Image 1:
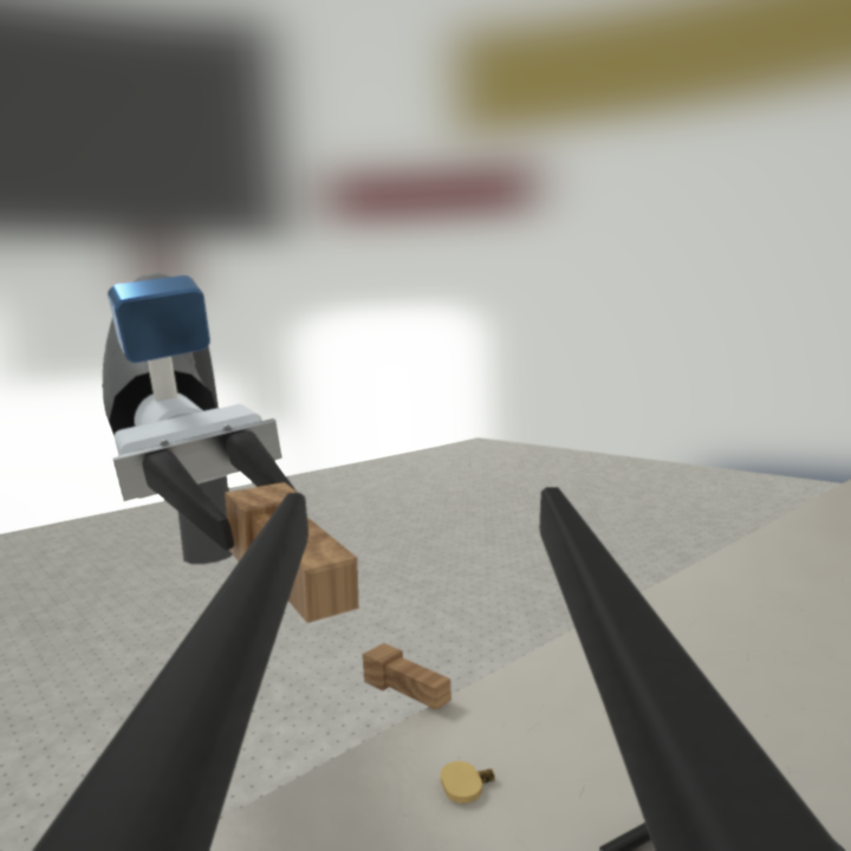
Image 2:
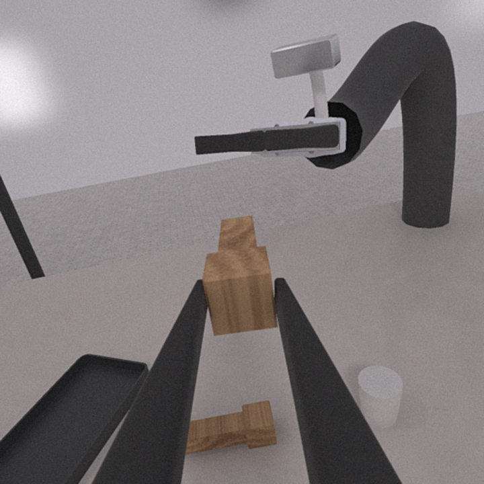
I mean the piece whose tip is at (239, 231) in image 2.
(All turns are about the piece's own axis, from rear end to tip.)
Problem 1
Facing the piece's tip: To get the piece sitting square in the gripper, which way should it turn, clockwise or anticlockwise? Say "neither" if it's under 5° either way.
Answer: Anticlockwise
